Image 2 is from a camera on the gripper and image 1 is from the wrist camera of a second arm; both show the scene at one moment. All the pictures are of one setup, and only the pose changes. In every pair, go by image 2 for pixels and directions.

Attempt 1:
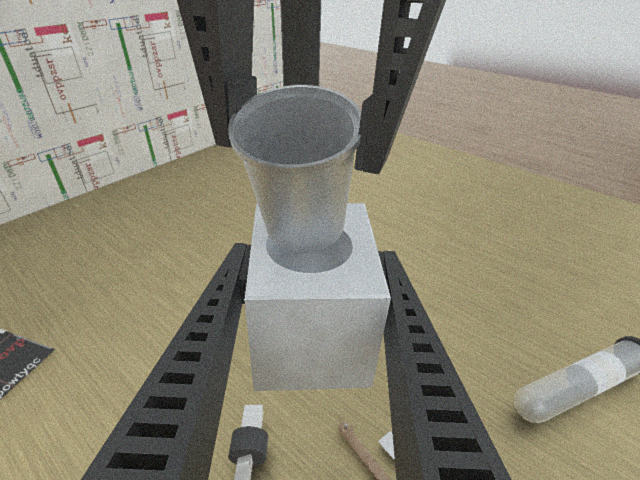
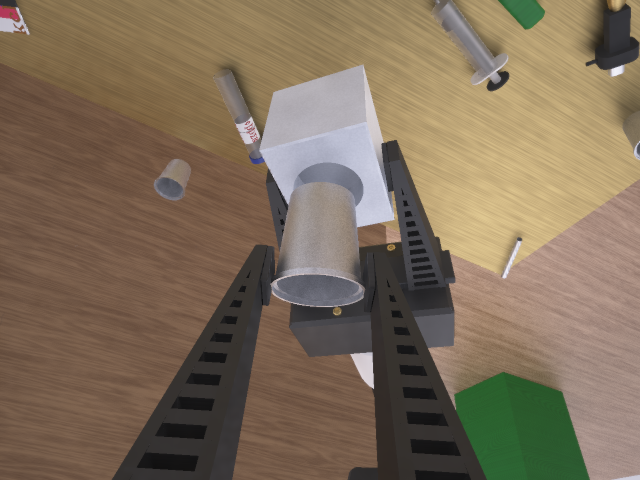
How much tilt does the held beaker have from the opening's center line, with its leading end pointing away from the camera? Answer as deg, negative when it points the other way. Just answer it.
-15

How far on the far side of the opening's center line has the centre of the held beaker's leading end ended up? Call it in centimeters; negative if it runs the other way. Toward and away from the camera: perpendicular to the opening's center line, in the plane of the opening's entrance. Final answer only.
-0.14

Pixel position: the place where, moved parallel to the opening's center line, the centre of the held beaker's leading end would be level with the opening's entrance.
(323, 188)

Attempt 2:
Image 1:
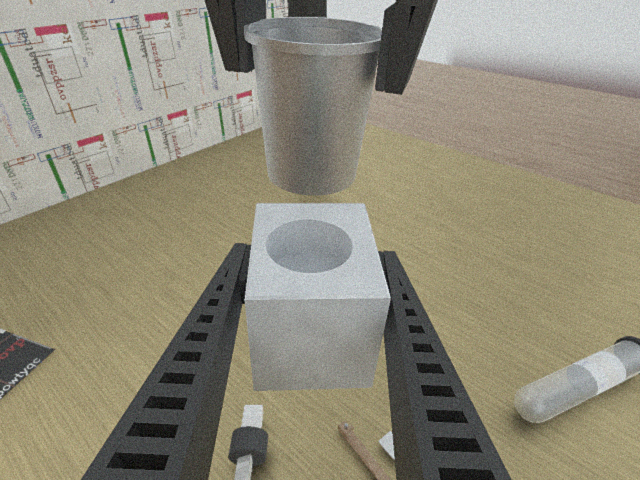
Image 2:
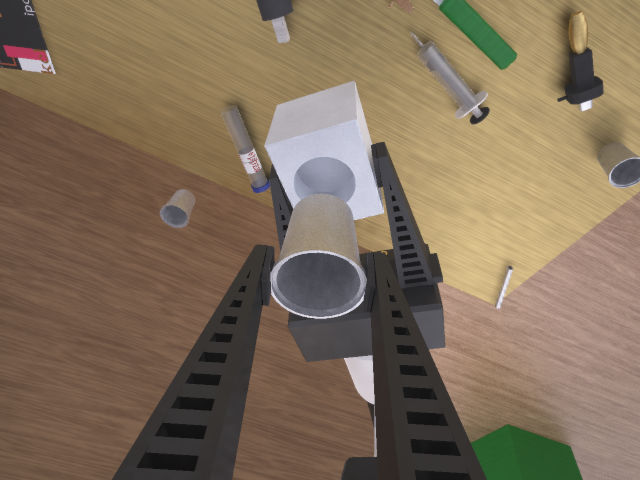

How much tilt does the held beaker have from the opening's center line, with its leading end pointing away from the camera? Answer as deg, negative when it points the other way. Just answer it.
0

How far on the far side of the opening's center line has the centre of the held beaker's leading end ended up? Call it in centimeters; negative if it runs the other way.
0.00

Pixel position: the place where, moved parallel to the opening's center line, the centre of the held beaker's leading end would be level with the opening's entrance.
(324, 184)

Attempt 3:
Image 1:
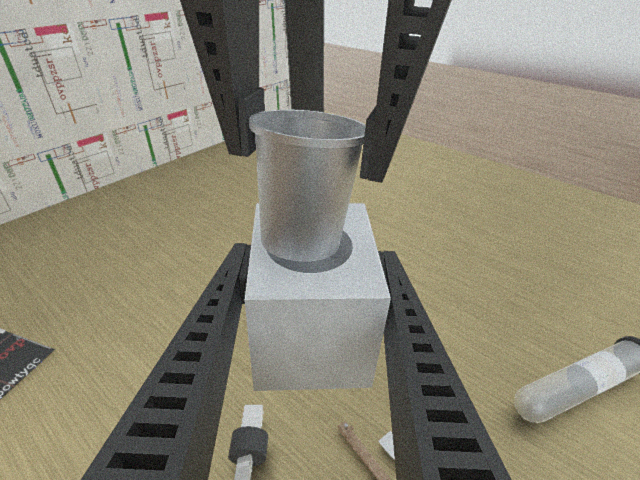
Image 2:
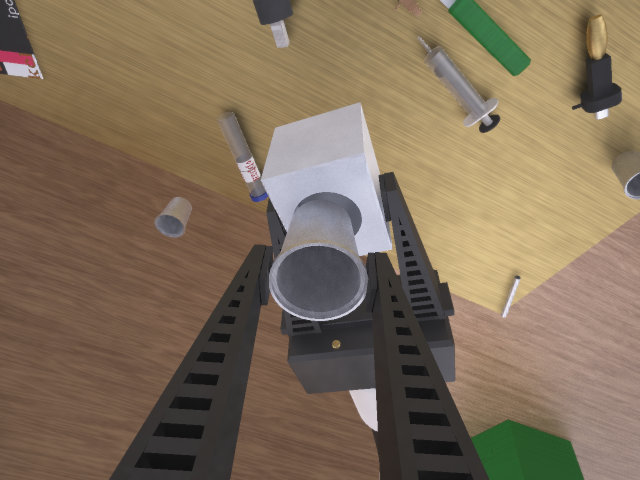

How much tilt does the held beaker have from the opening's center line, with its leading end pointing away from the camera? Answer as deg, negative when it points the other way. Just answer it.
9

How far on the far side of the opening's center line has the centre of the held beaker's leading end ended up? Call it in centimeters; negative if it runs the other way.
0.20

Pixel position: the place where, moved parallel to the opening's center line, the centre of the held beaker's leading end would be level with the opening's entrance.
(321, 223)

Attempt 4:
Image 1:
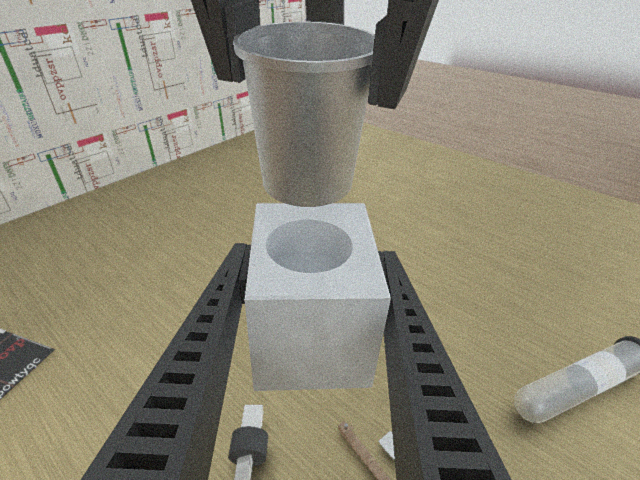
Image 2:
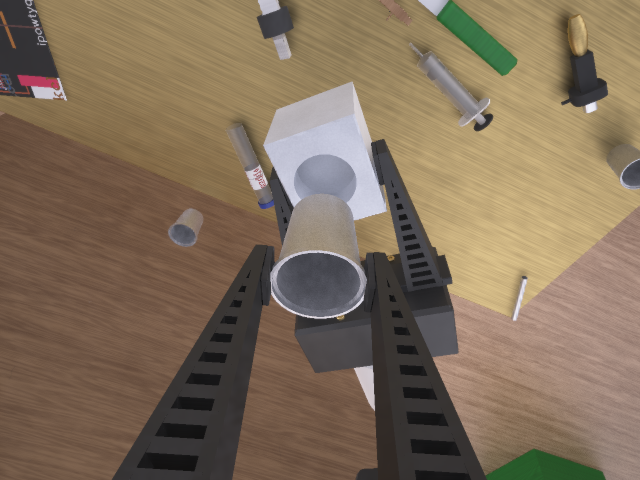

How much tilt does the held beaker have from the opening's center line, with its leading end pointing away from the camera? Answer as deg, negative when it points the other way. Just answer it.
-3

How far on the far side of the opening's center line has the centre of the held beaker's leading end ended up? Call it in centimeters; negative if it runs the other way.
0.29

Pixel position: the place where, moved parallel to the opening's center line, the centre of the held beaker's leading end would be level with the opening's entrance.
(324, 188)

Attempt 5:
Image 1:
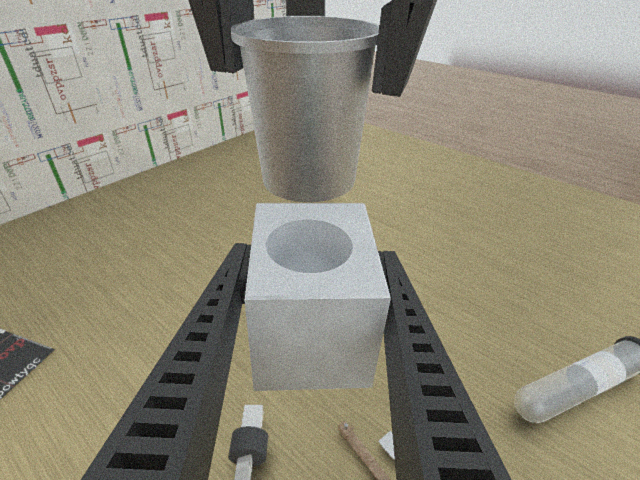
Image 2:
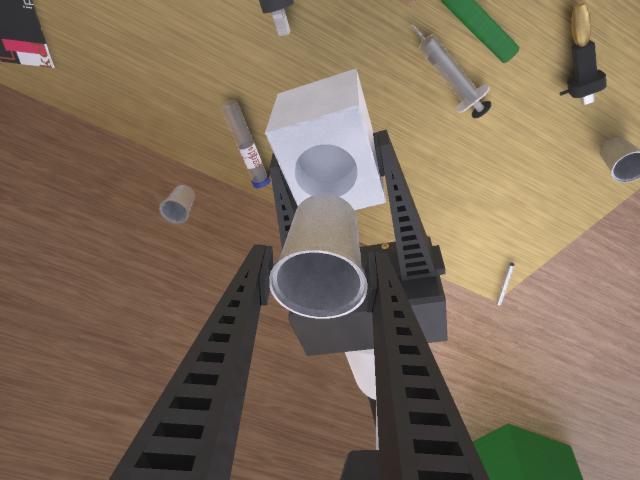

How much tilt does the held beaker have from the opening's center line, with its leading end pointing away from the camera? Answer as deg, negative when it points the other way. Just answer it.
0

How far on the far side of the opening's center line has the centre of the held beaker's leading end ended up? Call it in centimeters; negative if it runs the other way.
0.55

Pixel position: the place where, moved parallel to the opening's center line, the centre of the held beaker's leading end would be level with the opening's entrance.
(327, 183)
